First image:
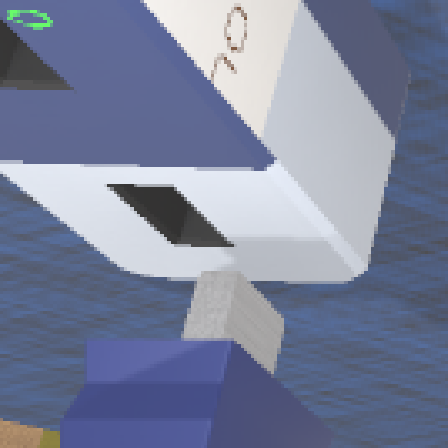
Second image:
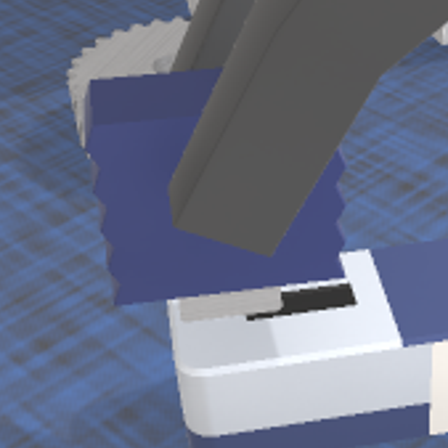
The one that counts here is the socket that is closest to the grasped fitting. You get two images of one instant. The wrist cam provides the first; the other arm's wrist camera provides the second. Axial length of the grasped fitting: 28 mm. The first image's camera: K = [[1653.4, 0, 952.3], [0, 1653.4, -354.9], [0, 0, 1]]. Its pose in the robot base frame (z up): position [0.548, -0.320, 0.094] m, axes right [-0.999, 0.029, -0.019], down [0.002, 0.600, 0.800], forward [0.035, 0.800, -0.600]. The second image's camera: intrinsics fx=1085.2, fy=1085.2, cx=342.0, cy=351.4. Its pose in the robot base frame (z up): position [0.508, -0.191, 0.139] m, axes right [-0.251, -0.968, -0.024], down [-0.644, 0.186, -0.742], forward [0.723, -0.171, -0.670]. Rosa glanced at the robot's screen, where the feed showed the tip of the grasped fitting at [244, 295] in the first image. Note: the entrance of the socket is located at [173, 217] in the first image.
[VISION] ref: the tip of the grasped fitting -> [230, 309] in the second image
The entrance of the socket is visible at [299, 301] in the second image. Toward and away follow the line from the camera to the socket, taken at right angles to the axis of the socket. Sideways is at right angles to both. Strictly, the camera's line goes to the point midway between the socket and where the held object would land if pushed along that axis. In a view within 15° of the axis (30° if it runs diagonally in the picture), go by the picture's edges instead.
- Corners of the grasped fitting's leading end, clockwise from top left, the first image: [202, 271], [239, 271], [284, 318], [249, 318]
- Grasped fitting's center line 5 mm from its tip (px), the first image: [226, 370]
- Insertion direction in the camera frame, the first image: [0.02, -0.80, 0.60]
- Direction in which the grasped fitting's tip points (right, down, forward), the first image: [-0.01, -0.79, 0.62]
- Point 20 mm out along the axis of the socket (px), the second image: [289, 153]
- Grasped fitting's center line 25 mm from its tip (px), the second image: [213, 113]
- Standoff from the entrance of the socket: 2.8 mm
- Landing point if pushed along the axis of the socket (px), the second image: [232, 327]
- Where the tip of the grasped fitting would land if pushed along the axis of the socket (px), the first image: [255, 255]
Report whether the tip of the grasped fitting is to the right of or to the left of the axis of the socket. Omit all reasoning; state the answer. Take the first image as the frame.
Right
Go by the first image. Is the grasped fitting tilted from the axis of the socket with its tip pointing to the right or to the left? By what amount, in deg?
Left, 0.8°
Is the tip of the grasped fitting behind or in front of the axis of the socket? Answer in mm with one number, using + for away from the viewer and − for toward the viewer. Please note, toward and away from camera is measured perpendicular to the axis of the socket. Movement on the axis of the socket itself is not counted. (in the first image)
+6.5
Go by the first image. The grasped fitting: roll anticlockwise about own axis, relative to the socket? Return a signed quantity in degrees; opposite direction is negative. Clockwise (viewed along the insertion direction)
0.0
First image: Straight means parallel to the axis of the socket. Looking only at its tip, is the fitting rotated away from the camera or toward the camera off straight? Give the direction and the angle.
Away from the camera, 1.9°
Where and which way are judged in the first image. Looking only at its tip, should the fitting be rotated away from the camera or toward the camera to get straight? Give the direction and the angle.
Toward the camera, 1.9°
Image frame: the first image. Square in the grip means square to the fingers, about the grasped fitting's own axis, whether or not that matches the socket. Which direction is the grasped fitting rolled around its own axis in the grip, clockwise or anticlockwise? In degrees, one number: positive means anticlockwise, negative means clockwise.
0.0
